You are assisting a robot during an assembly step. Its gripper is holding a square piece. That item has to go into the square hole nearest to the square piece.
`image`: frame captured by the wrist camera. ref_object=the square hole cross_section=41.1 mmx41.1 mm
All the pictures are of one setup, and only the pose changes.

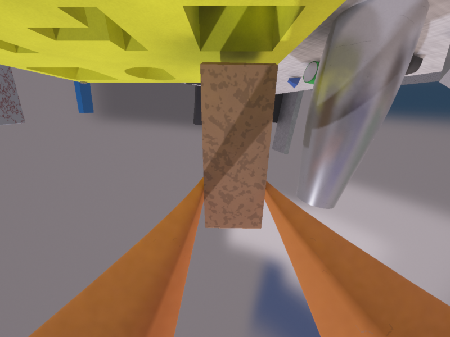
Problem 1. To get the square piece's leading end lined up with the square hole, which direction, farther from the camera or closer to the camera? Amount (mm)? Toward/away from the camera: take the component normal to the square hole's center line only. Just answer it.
17.1 mm closer
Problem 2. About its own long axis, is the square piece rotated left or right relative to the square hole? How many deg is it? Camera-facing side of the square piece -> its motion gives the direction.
0 deg
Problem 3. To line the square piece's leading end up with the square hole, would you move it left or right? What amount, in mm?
0.9 mm right
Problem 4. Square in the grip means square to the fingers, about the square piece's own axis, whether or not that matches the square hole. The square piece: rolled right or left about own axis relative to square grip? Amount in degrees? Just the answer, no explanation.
0 deg
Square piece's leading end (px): (236, 71)
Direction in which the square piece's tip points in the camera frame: [0.01, -0.95, -0.32]
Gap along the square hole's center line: 11.0 mm

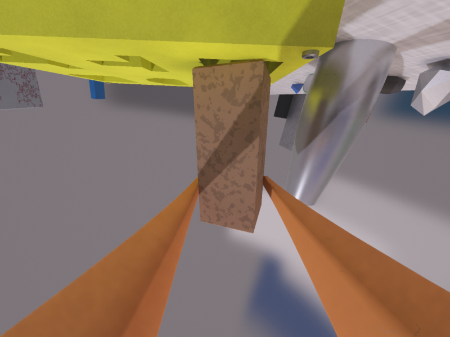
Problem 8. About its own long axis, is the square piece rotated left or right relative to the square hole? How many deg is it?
17 deg left
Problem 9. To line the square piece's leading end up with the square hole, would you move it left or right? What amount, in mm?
1.9 mm right
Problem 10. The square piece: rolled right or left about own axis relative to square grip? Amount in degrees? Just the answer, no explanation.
20 deg left
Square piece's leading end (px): (236, 72)
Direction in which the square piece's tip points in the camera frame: [0.00, -0.96, -0.30]
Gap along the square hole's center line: 2.2 mm

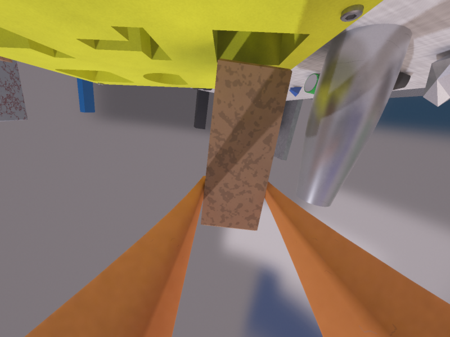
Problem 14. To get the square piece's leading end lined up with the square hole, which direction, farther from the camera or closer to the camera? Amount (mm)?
5.9 mm closer
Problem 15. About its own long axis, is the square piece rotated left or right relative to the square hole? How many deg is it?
0 deg
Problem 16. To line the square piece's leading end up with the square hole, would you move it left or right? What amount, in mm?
0.8 mm right
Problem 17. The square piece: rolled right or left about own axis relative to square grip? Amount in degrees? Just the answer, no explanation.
0 deg
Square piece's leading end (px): (250, 73)
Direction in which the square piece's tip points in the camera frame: [0.13, -0.95, -0.28]
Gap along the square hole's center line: 9.1 mm

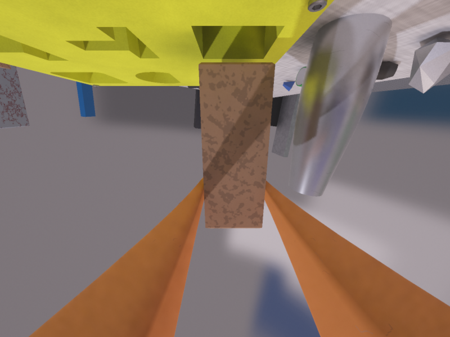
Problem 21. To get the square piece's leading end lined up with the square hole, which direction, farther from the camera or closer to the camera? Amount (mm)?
0.0 mm
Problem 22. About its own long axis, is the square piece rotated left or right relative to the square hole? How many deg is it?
0 deg
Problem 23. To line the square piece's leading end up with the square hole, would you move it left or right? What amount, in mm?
0.0 mm
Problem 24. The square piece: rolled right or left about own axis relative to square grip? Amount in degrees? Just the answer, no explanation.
0 deg
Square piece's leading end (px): (234, 72)
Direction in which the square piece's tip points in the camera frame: [0.00, -0.96, -0.30]
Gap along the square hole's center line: 12.9 mm

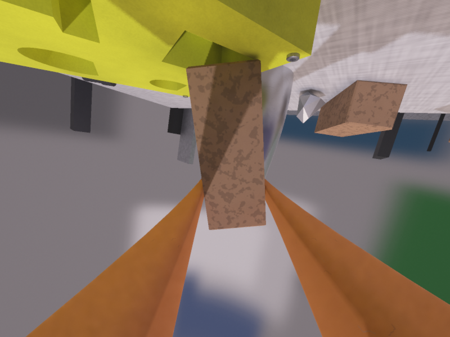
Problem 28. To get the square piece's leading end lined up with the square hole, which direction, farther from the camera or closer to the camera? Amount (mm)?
3.6 mm closer
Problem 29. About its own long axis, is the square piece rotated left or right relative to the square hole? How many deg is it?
33 deg left
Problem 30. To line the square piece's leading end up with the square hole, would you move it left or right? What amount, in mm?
9.2 mm left
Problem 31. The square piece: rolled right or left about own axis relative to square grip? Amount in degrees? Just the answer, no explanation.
0 deg
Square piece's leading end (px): (223, 73)
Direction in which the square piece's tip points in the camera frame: [-0.10, -0.96, -0.27]
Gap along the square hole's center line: 3.9 mm

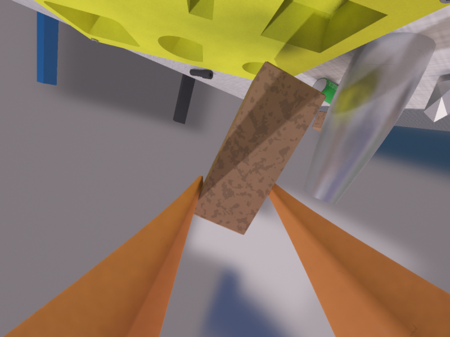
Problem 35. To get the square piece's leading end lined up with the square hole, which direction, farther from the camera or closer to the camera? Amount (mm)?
10.0 mm closer
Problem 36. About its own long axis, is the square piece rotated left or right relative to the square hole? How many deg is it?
7 deg left
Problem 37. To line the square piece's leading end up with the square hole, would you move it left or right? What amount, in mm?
5.8 mm right
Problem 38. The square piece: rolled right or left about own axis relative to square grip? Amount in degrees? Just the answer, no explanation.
1 deg right
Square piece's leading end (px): (284, 86)
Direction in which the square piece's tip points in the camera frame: [0.44, -0.87, -0.22]
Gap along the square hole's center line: 25.7 mm

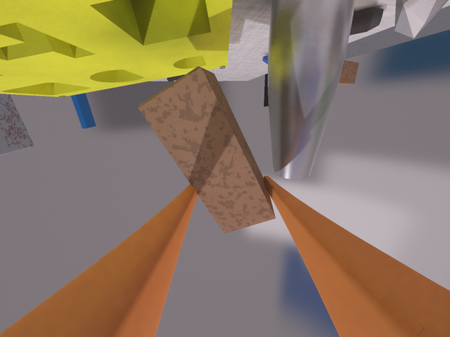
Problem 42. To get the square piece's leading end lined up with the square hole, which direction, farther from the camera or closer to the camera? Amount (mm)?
5.0 mm closer
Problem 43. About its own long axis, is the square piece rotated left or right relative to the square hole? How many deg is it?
7 deg left
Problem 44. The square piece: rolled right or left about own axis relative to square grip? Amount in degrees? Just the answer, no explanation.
6 deg left
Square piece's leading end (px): (179, 86)
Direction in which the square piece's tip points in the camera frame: [-0.46, -0.81, -0.36]
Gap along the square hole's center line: 27.0 mm

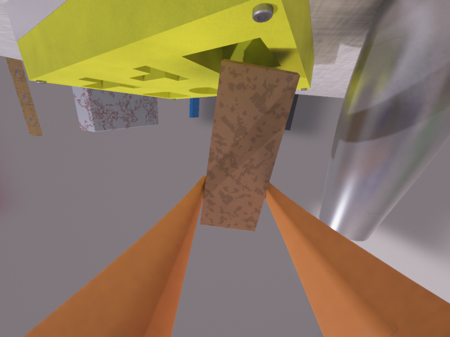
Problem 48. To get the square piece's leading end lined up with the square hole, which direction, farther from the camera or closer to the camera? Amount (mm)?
0.0 mm
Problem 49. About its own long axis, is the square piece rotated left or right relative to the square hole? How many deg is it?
29 deg right
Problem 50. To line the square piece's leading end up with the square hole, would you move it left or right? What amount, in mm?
11.1 mm left
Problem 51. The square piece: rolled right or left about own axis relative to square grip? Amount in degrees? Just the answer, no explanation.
0 deg
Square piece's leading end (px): (255, 72)
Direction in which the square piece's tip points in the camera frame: [0.16, -0.92, -0.36]
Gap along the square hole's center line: 5.8 mm
